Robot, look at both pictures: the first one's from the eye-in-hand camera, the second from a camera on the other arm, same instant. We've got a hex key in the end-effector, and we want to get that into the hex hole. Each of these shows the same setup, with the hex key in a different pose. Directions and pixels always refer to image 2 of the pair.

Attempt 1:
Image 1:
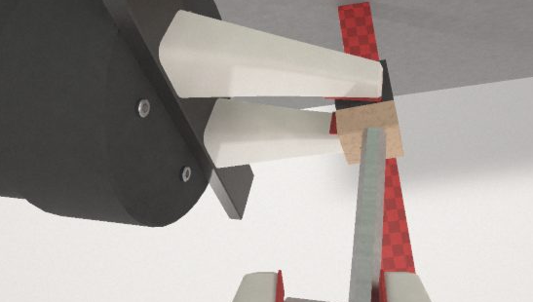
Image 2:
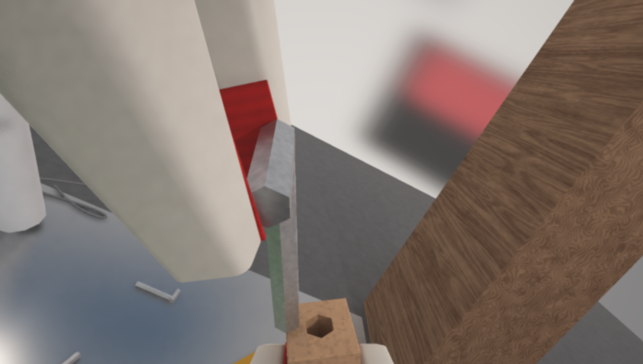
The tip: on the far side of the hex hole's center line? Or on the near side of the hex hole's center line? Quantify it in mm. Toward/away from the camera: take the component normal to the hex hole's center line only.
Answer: Far side, 1.4 mm
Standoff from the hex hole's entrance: 0.6 mm

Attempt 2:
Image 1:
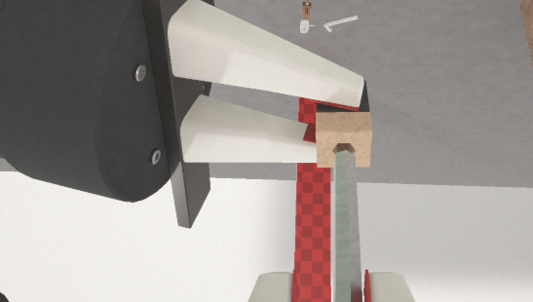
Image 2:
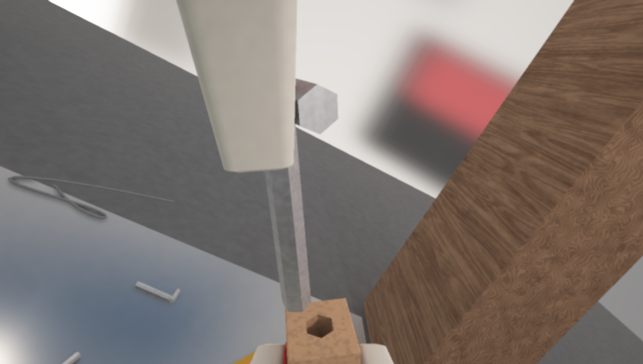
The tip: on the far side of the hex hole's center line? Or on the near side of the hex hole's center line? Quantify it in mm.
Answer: Near side, 0.4 mm
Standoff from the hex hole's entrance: 7.2 mm

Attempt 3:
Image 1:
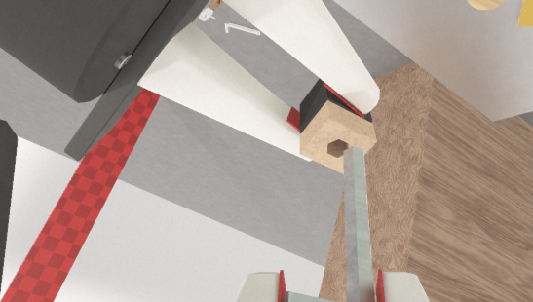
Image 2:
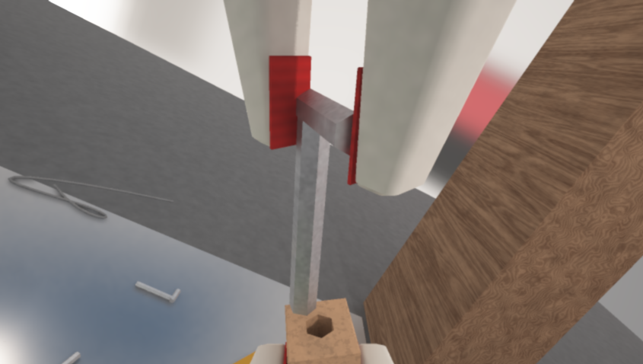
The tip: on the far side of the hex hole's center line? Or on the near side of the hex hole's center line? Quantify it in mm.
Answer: Far side, 2.3 mm
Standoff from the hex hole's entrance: 3.6 mm

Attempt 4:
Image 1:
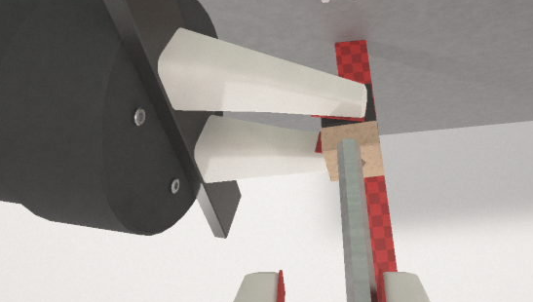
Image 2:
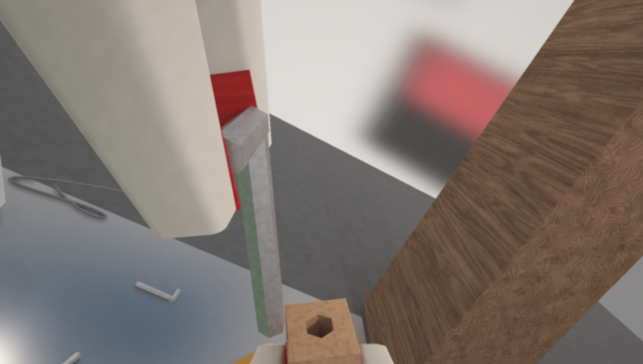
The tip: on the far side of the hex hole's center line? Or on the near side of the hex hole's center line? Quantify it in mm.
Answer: Near side, 0.3 mm
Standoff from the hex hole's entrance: 1.4 mm

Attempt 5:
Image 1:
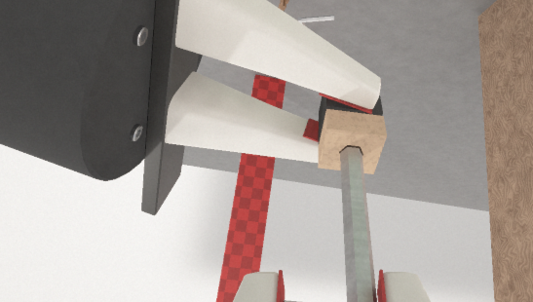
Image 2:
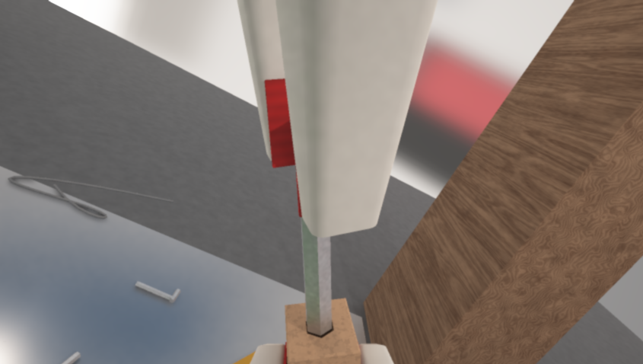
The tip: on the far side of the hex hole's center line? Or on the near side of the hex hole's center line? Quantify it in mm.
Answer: Near side, 0.1 mm
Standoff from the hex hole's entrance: 0.2 mm

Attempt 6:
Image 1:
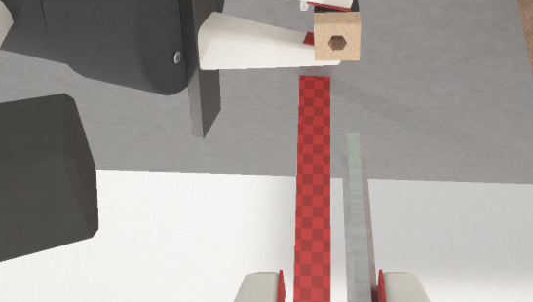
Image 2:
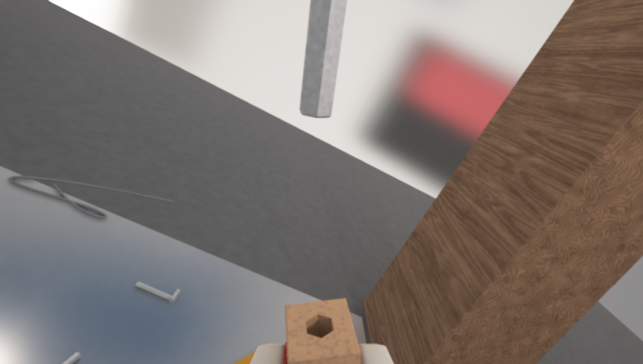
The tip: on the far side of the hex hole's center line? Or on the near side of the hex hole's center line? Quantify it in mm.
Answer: Far side, 2.8 mm
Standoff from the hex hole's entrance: 47.0 mm
